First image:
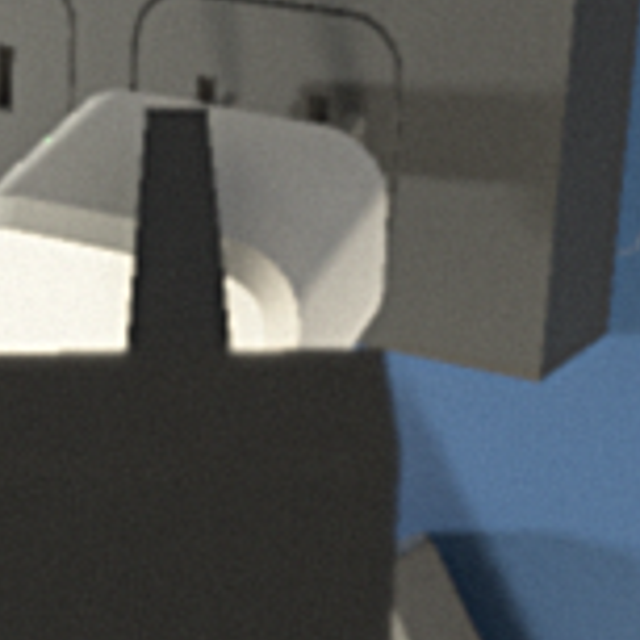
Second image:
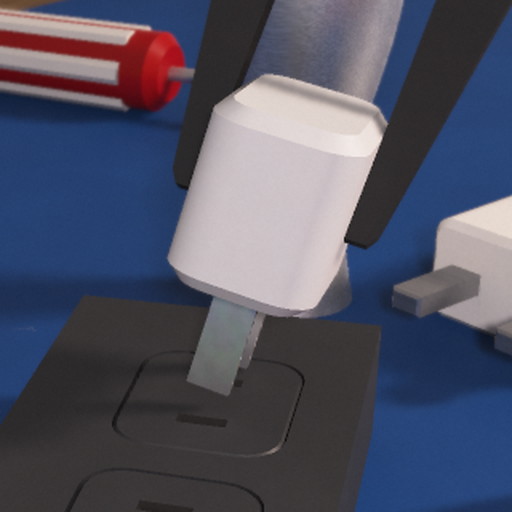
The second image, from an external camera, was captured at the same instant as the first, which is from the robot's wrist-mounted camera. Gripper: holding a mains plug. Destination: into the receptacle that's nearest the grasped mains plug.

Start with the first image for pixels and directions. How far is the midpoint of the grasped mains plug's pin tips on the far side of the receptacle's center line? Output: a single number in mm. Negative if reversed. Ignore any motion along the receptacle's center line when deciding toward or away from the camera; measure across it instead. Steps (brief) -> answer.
The first image: tip at (295, 131), receptacle at (259, 120)
The second image: tip at (217, 375), receptacle at (209, 400)
Let g be the gap along the axis, d the offset away from the first image's camera, and s the offset downward in the first image
s ≈ 2.2 mm
In the first image it looks -3.0 mm out along the axis: 0.5 g + 0.87 d - 0.01 s = -3.0
In the second image it looks 3.8 mm out along the axis: 0.88 g - 0.45 d + 0.13 s = 3.8
Solving: g = 1.7 mm, d = -4.4 mm
Answer: -4.4
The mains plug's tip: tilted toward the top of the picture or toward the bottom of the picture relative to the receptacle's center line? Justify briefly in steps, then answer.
Tip at (295, 131)
30 mm back along its center line: (174, 271)
If it were straight, that would be at (136, 188)
The difference has a component of 91.3 px toward the bottom of the picture
At about 11.47 px/mm, that's 91.3 / 11.47 = 8.0 mm
Its back end leans asin(8.0 / 30) = 15° that way, so its tip points toward the top of the picture
Answer: up
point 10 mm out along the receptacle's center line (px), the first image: (210, 137)
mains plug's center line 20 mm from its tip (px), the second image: (258, 253)
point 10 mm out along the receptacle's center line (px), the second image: (212, 339)
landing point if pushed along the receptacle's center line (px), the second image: (216, 385)
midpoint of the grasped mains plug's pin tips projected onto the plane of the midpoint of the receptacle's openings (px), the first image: (303, 128)
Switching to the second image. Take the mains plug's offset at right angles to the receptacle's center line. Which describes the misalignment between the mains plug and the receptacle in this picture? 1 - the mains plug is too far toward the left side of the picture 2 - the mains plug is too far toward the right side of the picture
2
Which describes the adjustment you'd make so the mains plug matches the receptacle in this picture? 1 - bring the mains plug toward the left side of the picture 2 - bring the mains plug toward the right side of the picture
1
